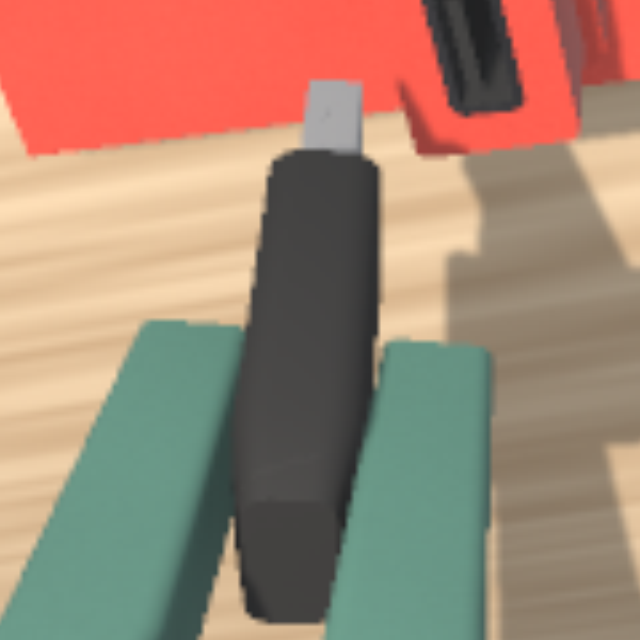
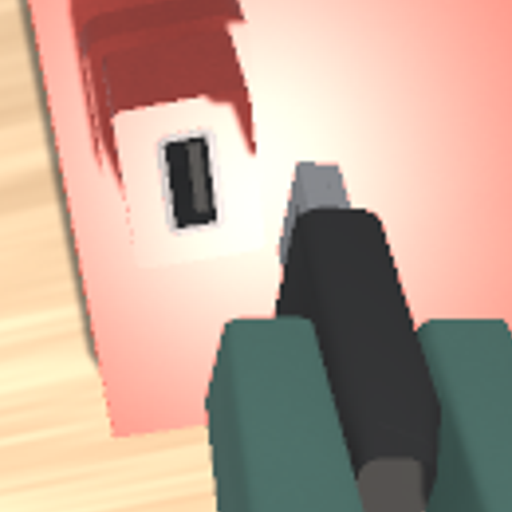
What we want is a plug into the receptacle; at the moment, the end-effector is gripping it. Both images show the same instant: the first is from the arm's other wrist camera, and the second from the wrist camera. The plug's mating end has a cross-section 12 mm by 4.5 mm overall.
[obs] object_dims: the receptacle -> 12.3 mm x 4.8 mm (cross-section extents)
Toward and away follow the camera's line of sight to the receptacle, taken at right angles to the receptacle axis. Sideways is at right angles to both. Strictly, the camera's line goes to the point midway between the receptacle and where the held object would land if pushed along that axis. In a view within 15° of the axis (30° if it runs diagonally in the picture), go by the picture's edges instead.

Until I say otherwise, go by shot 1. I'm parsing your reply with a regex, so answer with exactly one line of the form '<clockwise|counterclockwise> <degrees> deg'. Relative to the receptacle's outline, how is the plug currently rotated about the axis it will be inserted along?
clockwise 14 deg

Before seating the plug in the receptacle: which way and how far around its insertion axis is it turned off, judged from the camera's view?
clockwise 14°

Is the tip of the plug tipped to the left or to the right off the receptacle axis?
left

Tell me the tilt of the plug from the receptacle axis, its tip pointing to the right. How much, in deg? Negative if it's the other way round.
-3

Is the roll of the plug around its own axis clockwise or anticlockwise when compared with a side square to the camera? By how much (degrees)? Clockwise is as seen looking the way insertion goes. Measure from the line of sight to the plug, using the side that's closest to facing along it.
anticlockwise, 5°

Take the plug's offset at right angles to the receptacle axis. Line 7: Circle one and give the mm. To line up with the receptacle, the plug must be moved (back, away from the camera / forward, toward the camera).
Forward, toward the camera, 4.4 mm

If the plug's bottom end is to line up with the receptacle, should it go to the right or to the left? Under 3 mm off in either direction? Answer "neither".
right
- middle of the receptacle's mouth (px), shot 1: [473, 48]
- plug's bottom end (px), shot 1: [336, 135]
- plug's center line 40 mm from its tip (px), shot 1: [297, 499]
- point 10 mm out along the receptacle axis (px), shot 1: [465, 119]
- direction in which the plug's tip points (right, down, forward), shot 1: [-0.03, -0.61, 0.79]
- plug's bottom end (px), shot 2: [307, 207]
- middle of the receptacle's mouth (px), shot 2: [190, 183]
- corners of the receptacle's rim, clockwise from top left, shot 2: [163, 142], [206, 135], [217, 221], [175, 229]
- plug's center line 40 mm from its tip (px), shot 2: [374, 466]
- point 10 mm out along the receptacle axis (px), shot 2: [203, 235]
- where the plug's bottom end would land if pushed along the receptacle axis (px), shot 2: [291, 160]
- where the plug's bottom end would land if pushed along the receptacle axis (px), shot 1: [348, 71]
